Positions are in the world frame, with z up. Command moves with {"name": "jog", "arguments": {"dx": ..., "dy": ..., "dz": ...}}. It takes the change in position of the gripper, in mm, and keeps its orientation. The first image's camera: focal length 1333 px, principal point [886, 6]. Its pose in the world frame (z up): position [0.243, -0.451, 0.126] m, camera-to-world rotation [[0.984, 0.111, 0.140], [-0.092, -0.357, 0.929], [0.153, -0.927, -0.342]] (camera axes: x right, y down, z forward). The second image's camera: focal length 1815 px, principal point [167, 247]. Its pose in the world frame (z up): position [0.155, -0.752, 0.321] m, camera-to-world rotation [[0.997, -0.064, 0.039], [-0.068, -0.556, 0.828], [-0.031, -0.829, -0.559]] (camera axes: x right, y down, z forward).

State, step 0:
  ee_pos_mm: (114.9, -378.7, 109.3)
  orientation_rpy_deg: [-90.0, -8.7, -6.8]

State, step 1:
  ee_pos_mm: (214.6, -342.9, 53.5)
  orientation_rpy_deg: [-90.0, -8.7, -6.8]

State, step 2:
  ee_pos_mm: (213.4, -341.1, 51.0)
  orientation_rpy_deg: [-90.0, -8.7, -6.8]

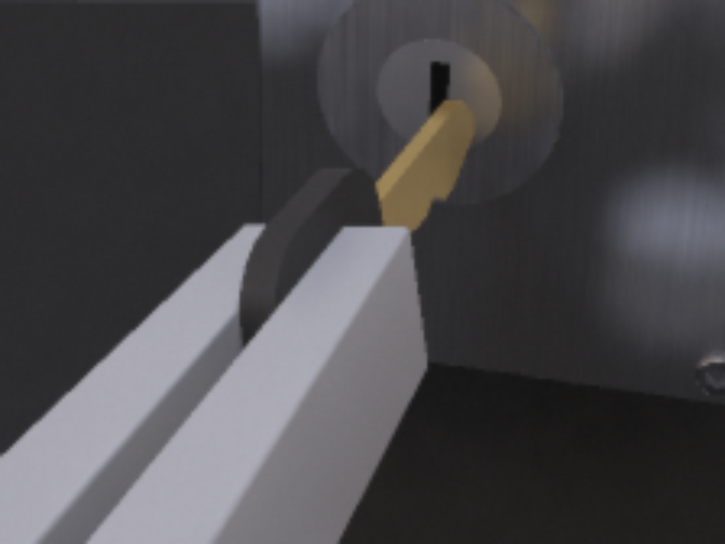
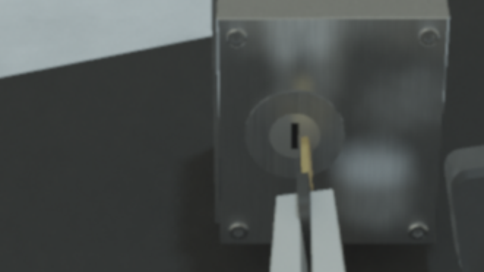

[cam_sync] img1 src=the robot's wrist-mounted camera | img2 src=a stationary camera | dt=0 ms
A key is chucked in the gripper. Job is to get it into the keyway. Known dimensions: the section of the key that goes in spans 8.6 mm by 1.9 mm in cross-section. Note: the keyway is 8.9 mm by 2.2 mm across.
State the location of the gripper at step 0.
(114.9, -378.7, 109.3)

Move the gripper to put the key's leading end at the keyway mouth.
{"name": "jog", "arguments": {"dx": -3.3, "dy": 0.5, "dz": 2.8}}

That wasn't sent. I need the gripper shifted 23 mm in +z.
{"name": "jog", "arguments": {"dx": 0.0, "dy": 0.0, "dz": 23.0}}
